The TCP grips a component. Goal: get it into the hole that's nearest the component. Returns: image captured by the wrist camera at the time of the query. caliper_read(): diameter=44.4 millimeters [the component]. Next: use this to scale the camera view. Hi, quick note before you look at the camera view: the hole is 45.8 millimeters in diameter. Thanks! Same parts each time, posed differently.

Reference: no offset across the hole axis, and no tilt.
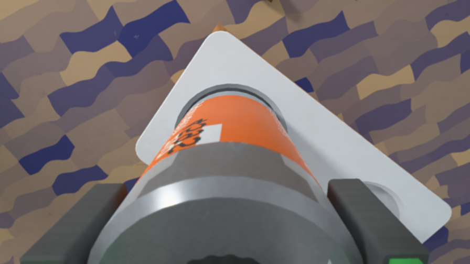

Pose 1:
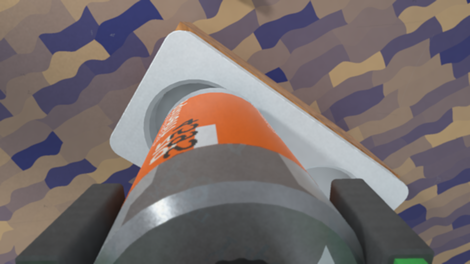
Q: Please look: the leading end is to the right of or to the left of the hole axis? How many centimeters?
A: right, 0.83 cm
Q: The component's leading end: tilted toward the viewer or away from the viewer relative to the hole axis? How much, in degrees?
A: away, 2.7°
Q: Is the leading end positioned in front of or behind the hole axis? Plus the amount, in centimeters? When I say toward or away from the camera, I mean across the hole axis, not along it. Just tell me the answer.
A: in front, 0.35 cm
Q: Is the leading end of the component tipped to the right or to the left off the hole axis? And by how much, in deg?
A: left, 5.5°
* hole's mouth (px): (197, 132)
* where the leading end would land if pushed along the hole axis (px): (216, 130)
